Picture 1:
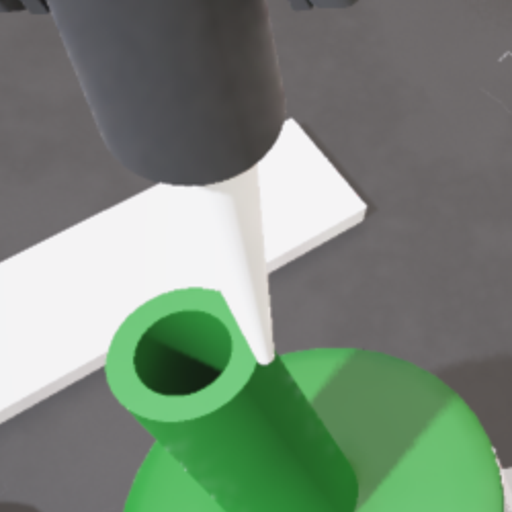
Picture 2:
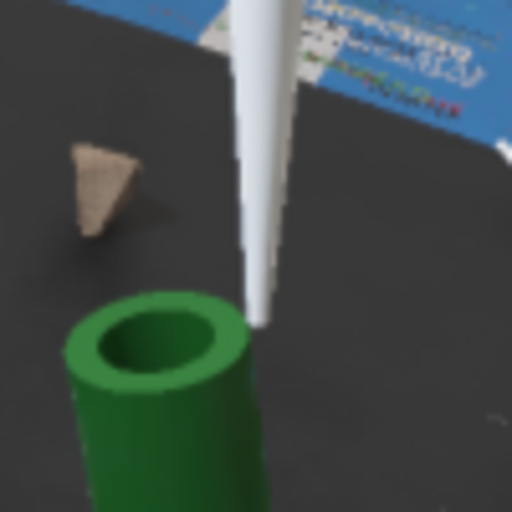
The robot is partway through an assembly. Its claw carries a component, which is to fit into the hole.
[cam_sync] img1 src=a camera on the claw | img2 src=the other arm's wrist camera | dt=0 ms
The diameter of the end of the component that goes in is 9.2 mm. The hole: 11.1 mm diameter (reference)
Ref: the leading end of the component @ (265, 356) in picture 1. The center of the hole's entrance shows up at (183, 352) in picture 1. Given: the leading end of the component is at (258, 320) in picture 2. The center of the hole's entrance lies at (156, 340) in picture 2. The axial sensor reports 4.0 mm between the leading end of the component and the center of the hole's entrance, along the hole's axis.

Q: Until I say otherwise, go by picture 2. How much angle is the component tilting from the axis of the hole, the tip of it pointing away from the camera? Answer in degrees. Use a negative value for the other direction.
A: 4
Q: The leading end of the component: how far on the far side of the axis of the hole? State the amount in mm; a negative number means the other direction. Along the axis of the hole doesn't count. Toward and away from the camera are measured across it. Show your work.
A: Picture 2: tip at (258, 320), hole at (156, 340)
Picture 1: tip at (265, 356), hole at (183, 352)
Let g be the gap along the axis, d the offset away from picture 2's camera, and s the offset to the right in picture 2
s ≈ 9.4 mm
In picture 2 it looks 0.4 mm out along the axis: 0.85 g + 0.52 d - 0.01 s = 0.4
In picture 1 it looks -5.5 mm out along the axis: 0.5 g + 0.8 d - 0.33 s = -5.5
Solving: g = 3.9 mm, d = -5.4 mm
Answer: -5.4
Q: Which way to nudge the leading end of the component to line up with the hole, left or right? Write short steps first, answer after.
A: Tip at (258, 320), hole at (156, 340)
Gap along the axis ≈ 4.0 mm
Pushed straight in, it lands at (263, 357)
Its miss has a component of 103.1 px right
Scale that way ≈ 10.92 px/mm
Offset = 103.1 / 10.92 = 9.4 mm
Answer: left
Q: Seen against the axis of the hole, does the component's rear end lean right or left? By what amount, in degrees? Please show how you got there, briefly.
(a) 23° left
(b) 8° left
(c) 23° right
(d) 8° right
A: Tip at (258, 320)
30 mm back along its center line: (266, 18)
If it were straight, that would be at (213, 13)
The difference has a component of 51.3 px right
At about 12.06 px/mm, that's 51.3 / 12.06 = 4.3 mm
Its rear end leans asin(4.3 / 30) = 8° that way, so its tip points left
Answer: d
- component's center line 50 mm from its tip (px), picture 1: (199, 132)
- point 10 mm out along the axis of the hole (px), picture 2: (141, 246)
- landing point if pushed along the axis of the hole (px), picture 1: (274, 370)
